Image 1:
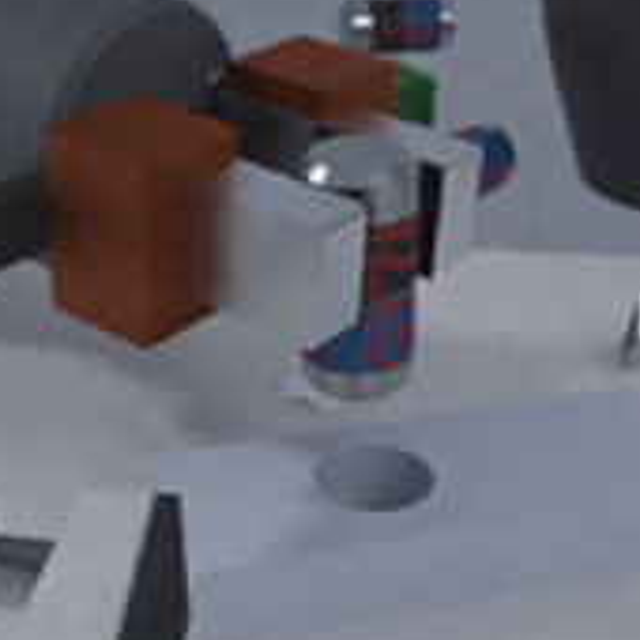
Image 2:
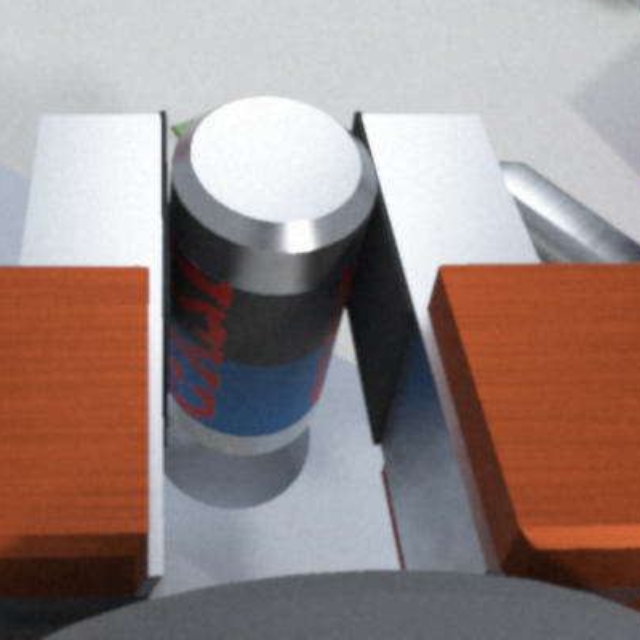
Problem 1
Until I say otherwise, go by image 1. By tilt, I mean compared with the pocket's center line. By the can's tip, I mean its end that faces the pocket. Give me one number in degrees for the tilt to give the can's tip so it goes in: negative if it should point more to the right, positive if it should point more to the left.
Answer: +2°
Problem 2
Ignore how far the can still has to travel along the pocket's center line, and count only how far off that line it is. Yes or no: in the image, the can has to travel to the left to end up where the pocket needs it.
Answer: No
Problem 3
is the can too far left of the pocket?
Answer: yes
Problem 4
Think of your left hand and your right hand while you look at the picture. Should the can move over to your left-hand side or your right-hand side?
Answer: It should move over to the right-hand side.
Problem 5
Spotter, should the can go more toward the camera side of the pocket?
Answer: Yes
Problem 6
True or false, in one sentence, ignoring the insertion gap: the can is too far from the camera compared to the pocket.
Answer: True, it is too far from the camera.
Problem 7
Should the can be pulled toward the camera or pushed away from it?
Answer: pulled
